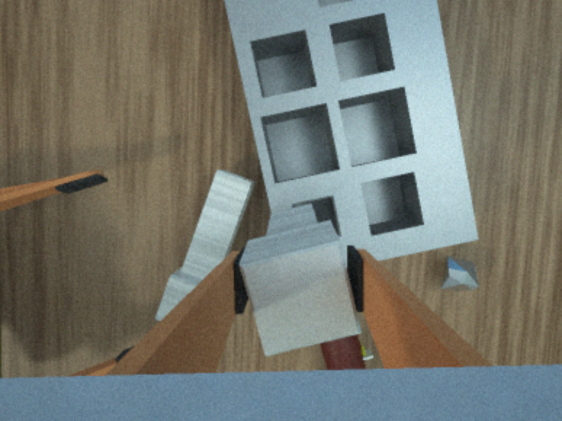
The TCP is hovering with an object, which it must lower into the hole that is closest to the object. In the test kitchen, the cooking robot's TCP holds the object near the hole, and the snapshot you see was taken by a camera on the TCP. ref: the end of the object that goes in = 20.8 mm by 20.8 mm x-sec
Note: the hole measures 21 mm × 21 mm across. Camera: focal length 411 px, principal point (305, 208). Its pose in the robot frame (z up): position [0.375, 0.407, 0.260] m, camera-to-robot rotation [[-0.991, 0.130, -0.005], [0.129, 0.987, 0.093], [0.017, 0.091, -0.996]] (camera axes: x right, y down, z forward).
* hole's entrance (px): (316, 220)
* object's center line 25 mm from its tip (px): (297, 239)
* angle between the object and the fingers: 4°
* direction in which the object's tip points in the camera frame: [-0.04, -0.18, 0.98]
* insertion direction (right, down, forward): [-0.02, -0.09, 1.00]
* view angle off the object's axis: 13°
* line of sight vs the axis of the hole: 7°

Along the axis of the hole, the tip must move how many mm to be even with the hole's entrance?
Hard to tell when looking along the axis: about 7 to 31 mm. A look from the side would help.
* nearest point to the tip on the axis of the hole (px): (317, 223)
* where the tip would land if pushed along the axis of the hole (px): (296, 224)
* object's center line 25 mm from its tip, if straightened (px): (295, 235)

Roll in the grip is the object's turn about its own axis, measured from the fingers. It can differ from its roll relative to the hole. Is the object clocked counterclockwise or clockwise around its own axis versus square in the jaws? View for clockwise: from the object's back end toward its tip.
counterclockwise

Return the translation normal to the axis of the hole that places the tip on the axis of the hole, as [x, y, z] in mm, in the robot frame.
[-11.1, -0.7, 0.0]

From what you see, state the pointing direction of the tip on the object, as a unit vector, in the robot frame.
[0.01, -0.09, -1.00]

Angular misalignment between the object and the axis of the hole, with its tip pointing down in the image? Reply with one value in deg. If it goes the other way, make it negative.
-5

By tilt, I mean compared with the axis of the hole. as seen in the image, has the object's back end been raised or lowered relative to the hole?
it's been lowered.

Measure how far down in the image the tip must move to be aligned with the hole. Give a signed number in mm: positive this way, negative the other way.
-2

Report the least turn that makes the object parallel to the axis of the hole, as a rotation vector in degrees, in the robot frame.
[5, 1, 0]
